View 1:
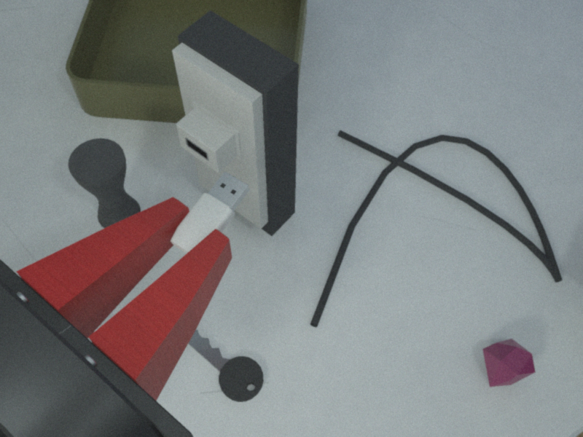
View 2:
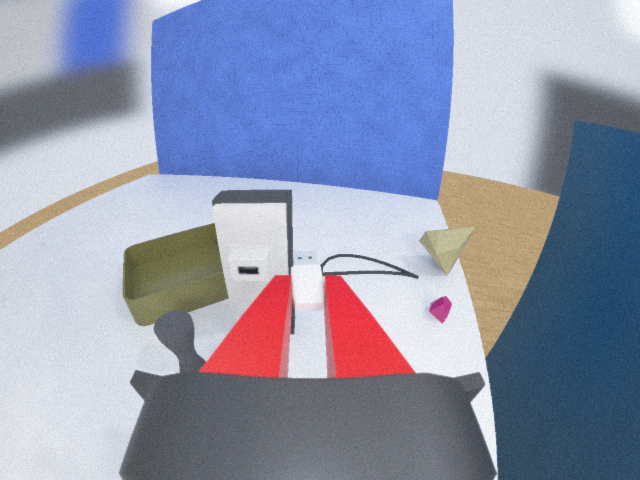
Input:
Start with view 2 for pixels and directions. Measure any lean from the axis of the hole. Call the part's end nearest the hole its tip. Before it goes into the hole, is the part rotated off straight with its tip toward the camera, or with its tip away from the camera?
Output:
It's rotated with its tip toward the camera.
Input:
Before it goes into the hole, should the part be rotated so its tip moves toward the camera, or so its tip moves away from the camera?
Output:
It should be rotated so its tip moves away from the camera.
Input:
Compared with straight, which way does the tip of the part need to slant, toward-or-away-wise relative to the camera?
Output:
Away from the camera
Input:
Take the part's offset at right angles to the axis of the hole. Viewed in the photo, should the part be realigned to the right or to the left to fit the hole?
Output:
Left
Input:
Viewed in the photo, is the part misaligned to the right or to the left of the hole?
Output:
Right
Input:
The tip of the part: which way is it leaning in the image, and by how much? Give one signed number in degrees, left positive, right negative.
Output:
6.8°
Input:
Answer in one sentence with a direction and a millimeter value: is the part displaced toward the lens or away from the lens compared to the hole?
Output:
It is displaced 25.6 mm toward the lens.
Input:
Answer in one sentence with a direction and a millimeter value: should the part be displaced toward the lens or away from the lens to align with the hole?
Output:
It should be displaced 25.6 mm away from the lens.
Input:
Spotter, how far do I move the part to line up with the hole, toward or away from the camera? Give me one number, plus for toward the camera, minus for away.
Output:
-25.6 mm
